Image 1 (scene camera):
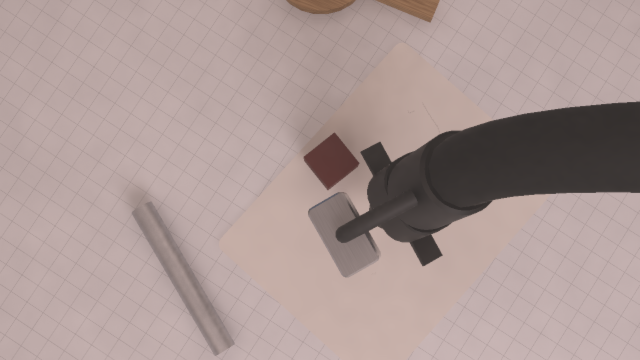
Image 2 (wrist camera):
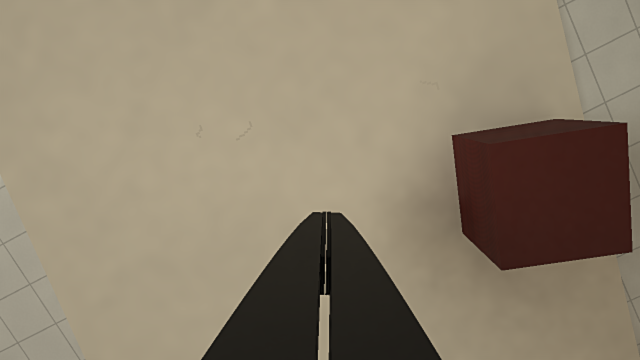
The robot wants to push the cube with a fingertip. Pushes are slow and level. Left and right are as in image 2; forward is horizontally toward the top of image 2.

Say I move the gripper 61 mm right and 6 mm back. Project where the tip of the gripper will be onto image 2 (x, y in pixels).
(520, 249)

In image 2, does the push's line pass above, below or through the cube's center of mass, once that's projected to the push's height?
Below it

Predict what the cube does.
It slides, and turns counterclockwise by about 20° (seen from above).

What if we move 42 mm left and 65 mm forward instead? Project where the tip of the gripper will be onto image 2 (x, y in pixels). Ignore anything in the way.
(182, 12)

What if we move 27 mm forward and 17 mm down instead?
(326, 137)

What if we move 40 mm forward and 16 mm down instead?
(327, 99)

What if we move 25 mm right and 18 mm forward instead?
(407, 173)

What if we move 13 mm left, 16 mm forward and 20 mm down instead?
(290, 170)
